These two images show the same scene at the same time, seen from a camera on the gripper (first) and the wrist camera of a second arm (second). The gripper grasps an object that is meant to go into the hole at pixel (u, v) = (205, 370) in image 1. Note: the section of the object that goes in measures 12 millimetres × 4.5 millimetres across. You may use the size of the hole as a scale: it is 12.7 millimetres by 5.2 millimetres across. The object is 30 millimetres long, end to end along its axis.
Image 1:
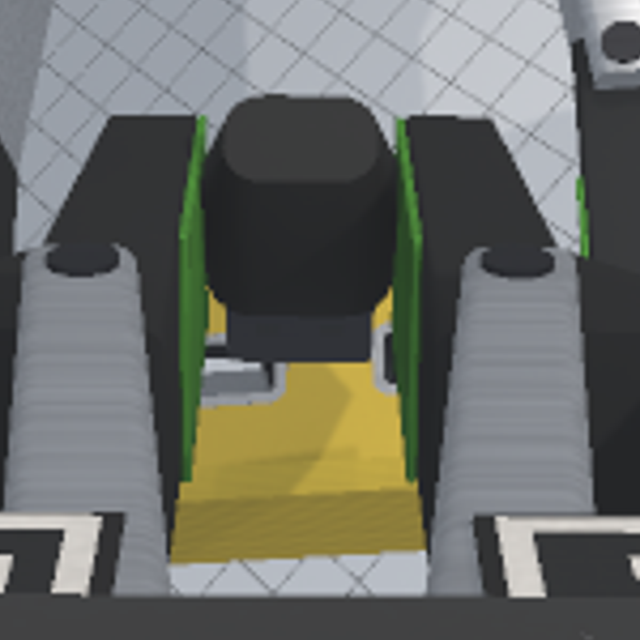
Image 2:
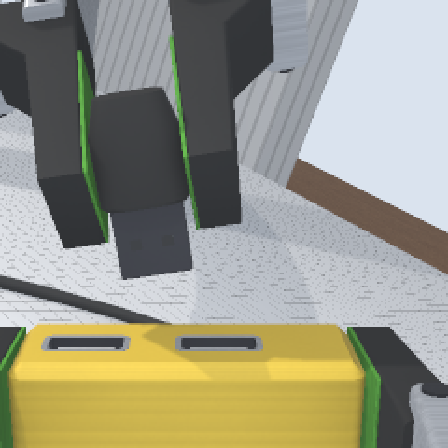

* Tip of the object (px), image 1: [299, 339]
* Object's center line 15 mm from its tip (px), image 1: [300, 244]
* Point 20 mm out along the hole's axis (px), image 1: [160, 258]
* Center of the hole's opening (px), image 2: [218, 343]
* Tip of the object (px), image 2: [158, 271]
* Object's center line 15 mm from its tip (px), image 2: [143, 184]
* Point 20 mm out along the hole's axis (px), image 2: [220, 228]
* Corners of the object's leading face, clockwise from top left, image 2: [123, 272], [193, 262], [193, 270], [122, 280]
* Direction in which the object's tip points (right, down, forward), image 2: [0.15, 0.92, 0.37]
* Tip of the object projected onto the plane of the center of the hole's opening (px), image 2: [158, 335]
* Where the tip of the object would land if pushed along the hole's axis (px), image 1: [319, 401]
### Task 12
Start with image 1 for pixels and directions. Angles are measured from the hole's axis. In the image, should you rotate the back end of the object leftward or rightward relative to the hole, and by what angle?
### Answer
Leftward, 9°
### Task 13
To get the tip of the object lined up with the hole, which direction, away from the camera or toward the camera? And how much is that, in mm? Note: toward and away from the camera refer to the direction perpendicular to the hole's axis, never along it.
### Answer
7 mm away
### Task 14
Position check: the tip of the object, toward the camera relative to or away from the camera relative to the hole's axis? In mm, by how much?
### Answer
7 mm toward
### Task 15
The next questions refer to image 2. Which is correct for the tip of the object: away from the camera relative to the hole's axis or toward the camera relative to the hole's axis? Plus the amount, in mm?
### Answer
4 mm away
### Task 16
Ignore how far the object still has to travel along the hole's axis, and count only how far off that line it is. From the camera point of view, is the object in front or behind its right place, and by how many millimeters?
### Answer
Behind, 4 mm
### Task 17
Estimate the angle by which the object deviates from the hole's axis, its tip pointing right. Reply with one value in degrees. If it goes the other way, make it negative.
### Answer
9
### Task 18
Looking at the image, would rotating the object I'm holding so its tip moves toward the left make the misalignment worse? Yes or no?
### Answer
No
